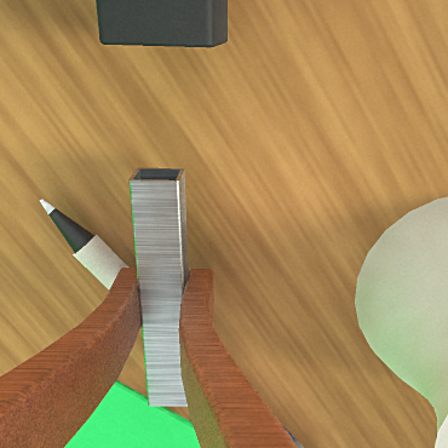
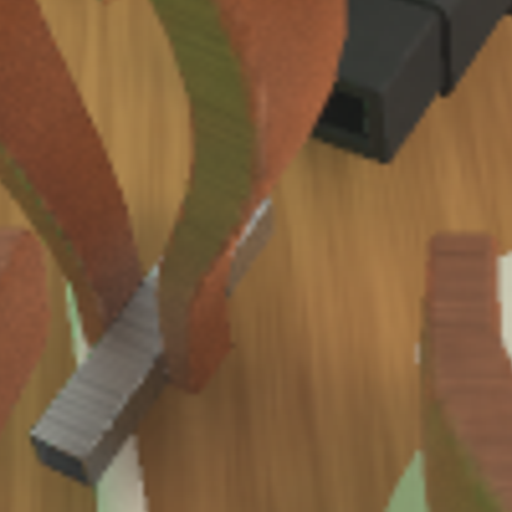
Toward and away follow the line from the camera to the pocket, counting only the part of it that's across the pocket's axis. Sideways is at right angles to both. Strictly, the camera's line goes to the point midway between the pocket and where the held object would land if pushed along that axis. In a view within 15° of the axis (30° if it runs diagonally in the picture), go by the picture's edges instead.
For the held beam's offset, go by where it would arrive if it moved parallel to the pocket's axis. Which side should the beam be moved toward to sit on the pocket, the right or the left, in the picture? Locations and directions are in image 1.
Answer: right
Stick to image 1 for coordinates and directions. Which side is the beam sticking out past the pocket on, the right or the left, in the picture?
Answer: left
